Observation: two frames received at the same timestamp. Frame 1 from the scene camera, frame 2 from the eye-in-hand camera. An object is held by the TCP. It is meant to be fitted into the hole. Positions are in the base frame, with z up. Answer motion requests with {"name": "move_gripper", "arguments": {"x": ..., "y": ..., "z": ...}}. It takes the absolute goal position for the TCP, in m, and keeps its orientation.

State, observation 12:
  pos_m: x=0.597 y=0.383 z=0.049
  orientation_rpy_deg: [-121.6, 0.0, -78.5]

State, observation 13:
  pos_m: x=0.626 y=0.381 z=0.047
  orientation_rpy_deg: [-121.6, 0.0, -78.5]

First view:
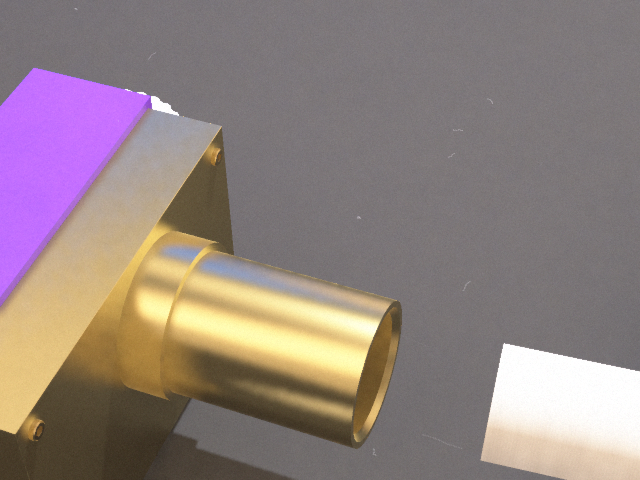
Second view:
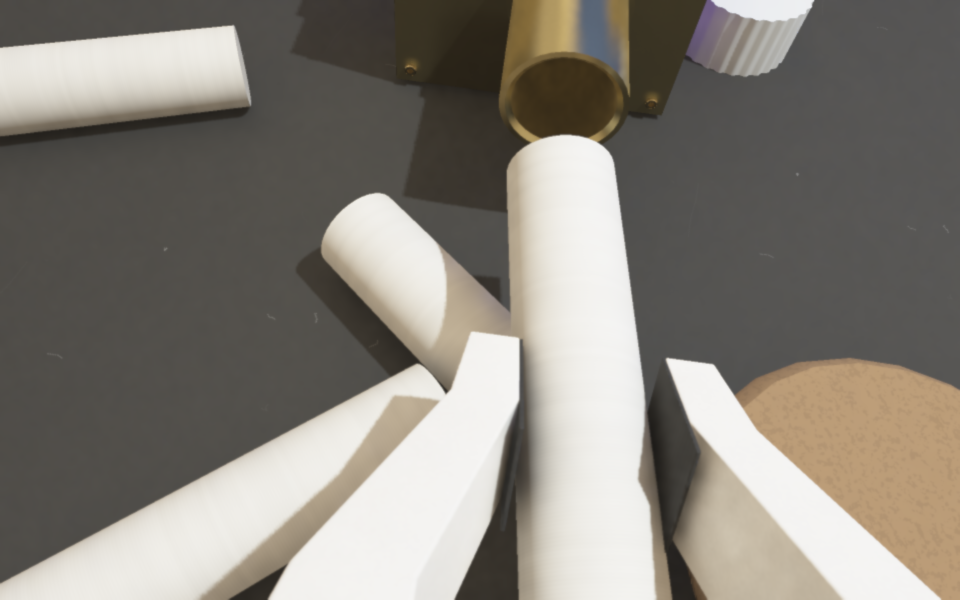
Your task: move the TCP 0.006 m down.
{"name": "move_gripper", "arguments": {"x": 0.626, "y": 0.381, "z": 0.041}}
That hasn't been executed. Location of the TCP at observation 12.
x=0.597 y=0.383 z=0.049
